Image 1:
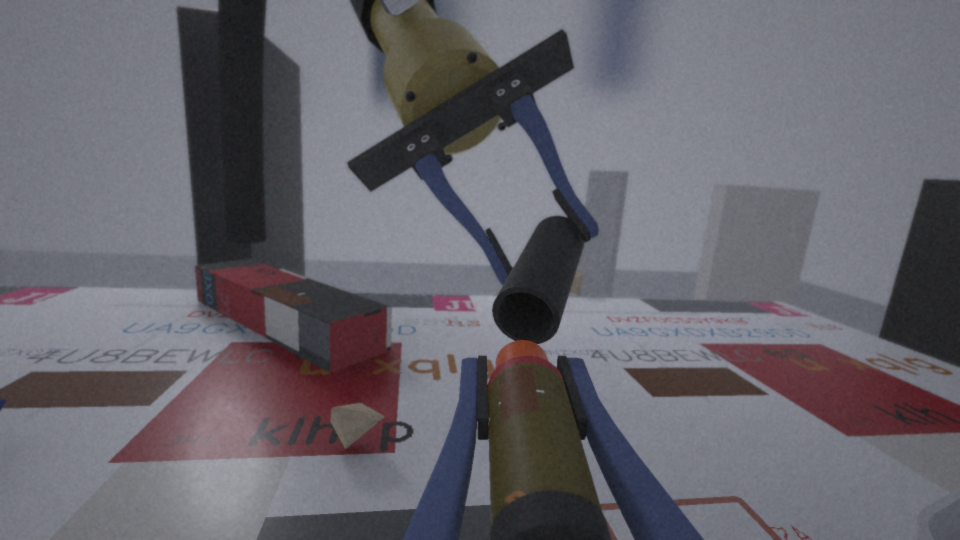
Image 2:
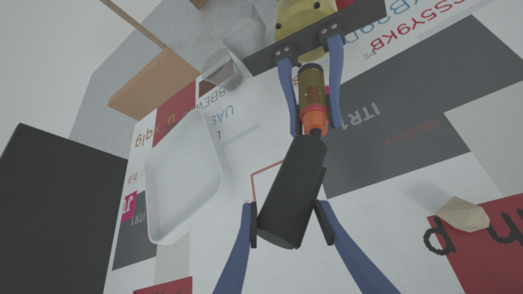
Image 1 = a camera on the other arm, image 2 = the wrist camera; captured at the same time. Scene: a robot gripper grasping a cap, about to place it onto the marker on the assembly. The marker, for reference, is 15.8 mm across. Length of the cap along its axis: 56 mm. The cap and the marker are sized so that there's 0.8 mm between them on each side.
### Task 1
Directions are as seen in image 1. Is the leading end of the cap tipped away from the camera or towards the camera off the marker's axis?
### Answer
away
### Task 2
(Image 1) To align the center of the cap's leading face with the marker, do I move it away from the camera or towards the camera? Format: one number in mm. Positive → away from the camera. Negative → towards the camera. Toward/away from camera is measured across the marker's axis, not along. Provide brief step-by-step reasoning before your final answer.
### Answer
Image 1: leading end at (524, 317), marker at (519, 348)
Image 2: leading end at (309, 146), marker at (316, 141)
Let g be the gap along the axis, d the offset away from image 1's camera, and s the offset to the right in image 1
s ≈ 3.3 mm
In image 1 it looks 9.0 mm out along the axis: 0.53 g - 0.85 d + 0.02 s = 9.0
In image 2 it looks 2.5 mm out along the axis: 0.81 g + 0.59 d + 0.06 s = 2.5
Solving: g = 7.2 mm, d = -6.0 mm
Answer: 6.0
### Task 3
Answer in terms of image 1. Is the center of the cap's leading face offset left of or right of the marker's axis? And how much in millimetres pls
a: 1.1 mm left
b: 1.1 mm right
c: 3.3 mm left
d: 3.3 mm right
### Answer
d
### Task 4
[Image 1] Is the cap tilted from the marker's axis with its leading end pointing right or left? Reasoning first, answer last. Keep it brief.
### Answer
Leading end at (524, 317)
50 mm back along its center line: (555, 245)
If it were straight, that would be at (513, 260)
The difference has a component of 44.0 px right
At about 2.52 px/mm, that's 44.0 / 2.52 = 17.5 mm
Its tail end leans asin(17.5 / 50) = 20° that way, so its leading end points left
Answer: left
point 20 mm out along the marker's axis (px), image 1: (514, 316)
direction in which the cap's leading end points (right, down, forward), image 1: [-0.33, 0.47, -0.82]
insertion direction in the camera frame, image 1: [0.00, 0.36, -0.93]
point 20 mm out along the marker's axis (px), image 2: (318, 169)
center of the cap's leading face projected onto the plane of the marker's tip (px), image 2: (309, 136)
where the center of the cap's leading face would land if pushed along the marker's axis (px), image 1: (527, 328)
